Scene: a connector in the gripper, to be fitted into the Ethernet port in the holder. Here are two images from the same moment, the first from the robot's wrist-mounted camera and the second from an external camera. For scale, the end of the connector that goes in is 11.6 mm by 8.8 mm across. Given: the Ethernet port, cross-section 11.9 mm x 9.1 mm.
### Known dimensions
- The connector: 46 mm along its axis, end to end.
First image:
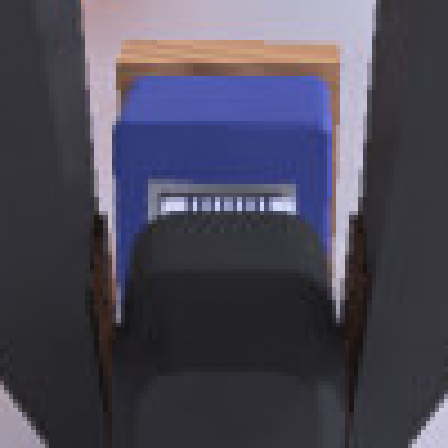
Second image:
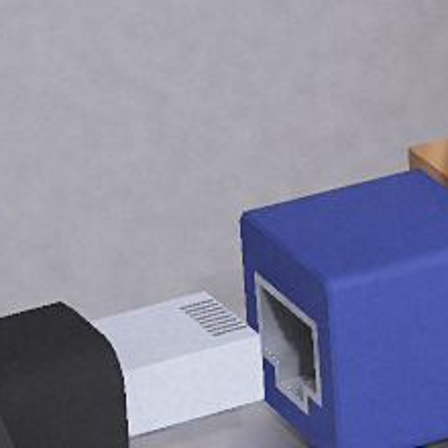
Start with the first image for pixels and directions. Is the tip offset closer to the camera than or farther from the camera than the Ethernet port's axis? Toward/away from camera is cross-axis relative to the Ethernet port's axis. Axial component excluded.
closer
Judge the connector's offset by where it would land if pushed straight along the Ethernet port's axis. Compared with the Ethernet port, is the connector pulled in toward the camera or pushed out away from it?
Pulled in
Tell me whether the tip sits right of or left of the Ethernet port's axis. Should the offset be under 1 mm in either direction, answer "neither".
neither
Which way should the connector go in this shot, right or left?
It should go left.
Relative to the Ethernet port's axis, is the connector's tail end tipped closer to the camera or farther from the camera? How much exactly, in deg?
1 deg closer
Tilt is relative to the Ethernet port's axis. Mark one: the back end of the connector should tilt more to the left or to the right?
left
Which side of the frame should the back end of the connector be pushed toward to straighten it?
Left
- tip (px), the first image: [228, 235]
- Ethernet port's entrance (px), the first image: [221, 229]
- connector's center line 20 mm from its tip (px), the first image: [228, 310]
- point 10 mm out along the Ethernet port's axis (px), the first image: [217, 263]
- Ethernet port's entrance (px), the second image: [288, 338]
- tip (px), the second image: [236, 343]
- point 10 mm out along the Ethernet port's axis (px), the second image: [193, 363]
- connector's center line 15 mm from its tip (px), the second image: [93, 383]
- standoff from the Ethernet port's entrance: 6 mm
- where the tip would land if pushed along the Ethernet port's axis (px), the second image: [291, 329]
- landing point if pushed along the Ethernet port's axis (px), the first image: [230, 216]
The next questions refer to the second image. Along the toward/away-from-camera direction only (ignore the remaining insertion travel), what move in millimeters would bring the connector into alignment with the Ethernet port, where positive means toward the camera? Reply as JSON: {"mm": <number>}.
{"mm": -1}
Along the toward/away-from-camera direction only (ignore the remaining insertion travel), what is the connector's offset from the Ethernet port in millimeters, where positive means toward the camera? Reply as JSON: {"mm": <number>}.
{"mm": 1}
